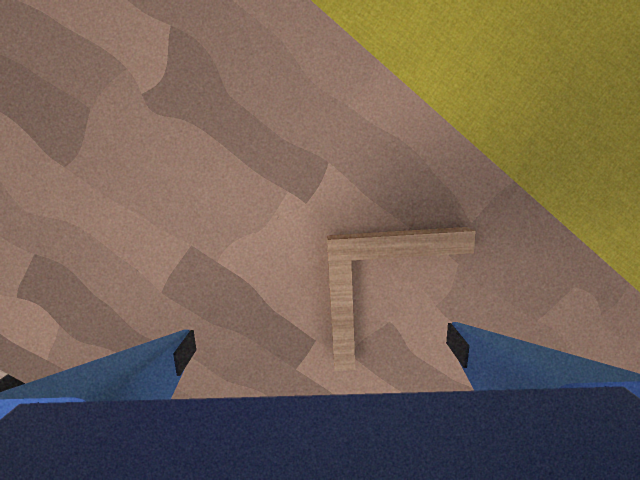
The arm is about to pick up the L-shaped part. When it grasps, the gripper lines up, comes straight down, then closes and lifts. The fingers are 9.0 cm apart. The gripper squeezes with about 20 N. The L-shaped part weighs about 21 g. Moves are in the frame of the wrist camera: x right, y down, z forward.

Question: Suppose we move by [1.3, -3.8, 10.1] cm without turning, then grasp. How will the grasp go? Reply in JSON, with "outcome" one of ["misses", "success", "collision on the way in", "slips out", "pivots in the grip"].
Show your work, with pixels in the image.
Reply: Open fingertips: [274, 236] and [405, 233]
Their height above the table: 0.3 cm
Way in: a finger hits the L-shaped part at [411, 234].
Answer: {"outcome": "collision on the way in"}
